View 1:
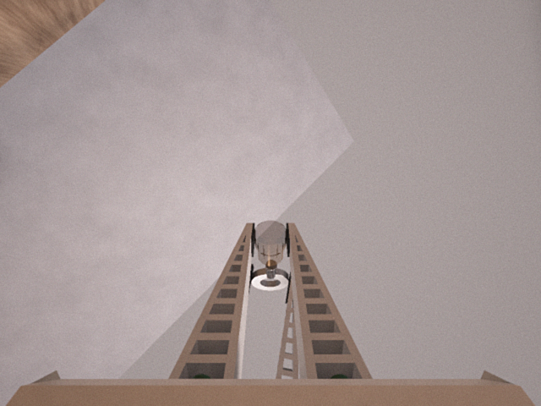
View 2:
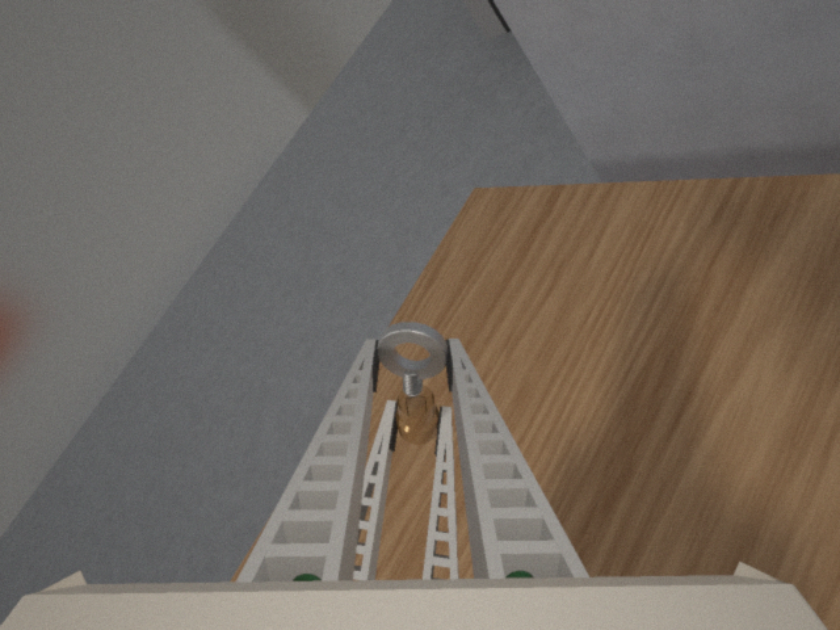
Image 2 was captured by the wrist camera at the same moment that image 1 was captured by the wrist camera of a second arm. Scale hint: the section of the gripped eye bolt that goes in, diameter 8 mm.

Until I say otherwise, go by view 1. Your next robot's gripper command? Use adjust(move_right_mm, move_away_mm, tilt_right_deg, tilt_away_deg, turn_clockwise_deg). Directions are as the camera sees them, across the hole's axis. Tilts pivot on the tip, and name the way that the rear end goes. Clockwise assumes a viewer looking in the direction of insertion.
adjust(-0.6, 0.6, 2, -7, 0)

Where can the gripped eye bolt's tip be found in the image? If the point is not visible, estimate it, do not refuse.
[271, 264]

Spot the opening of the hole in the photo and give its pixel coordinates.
[270, 255]

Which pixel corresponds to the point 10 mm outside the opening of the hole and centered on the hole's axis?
[270, 264]

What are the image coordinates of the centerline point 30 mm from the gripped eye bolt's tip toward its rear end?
[269, 284]

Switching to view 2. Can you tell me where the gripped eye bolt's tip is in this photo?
[412, 389]

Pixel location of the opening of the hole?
[415, 399]

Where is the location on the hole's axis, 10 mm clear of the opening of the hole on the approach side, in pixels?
[414, 386]

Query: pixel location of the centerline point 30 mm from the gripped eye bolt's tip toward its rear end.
[412, 336]

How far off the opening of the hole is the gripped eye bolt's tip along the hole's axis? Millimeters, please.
9.1 mm

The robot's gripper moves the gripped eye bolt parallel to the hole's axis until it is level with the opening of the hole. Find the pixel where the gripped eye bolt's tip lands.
[414, 400]

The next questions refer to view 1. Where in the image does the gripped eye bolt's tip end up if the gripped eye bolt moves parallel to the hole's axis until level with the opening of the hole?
[271, 256]

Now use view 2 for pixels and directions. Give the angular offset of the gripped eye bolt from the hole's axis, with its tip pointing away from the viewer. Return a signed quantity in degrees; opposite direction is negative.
-6

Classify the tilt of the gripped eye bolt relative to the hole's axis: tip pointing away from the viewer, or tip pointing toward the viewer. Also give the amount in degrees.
Toward, 6°
